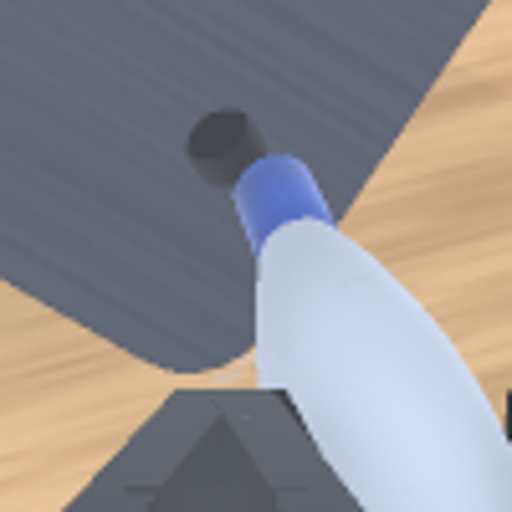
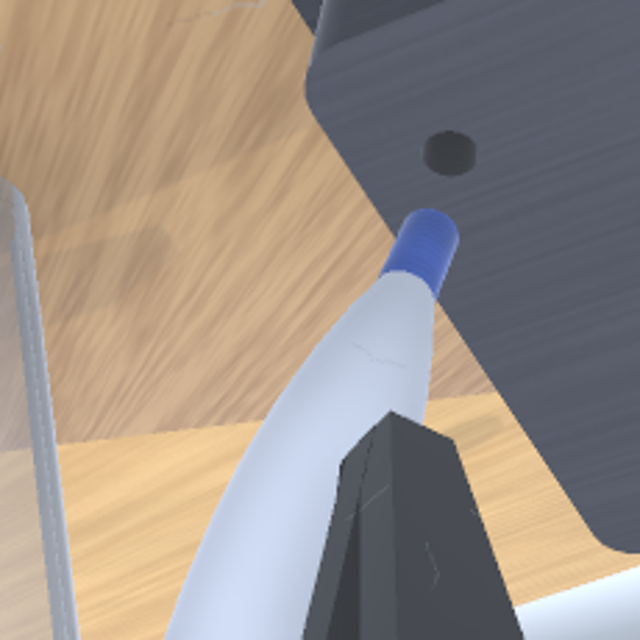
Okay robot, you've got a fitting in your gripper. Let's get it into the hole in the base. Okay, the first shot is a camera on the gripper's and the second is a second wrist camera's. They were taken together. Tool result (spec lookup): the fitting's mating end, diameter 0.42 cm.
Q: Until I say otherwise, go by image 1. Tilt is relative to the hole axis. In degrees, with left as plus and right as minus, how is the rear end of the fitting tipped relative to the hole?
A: -3°

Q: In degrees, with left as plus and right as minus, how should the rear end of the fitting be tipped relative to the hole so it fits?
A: +3°

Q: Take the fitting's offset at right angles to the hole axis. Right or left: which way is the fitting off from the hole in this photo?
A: It's off to the right.

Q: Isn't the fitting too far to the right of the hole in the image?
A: Yes

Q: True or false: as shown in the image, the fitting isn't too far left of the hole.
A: True

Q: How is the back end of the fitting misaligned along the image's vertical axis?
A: Tilted down
